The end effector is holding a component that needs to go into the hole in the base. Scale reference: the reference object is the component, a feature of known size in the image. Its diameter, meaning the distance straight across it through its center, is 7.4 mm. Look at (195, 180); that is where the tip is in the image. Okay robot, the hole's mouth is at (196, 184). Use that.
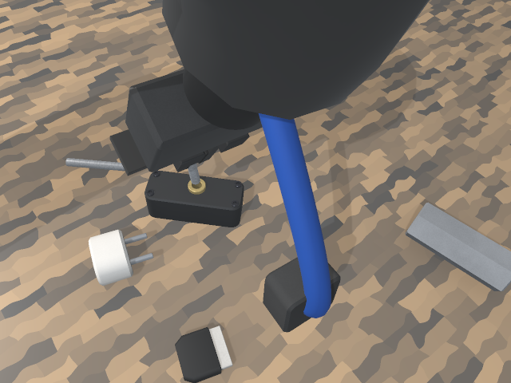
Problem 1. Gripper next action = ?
Swing the component's rear end 6° right and 3° farther from the camera, pivoting on its tip. Shift the component 0.7 mm right and 1.6 mm closer to the camera. Then push it straight in.

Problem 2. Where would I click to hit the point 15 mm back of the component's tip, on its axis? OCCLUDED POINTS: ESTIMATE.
(193, 170)

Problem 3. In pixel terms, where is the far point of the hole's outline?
(196, 180)

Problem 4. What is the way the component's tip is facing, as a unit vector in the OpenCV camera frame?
[0.03, 0.54, 0.84]

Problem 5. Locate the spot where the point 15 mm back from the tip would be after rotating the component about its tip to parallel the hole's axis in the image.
(195, 169)

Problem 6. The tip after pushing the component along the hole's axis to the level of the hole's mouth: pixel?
(195, 183)
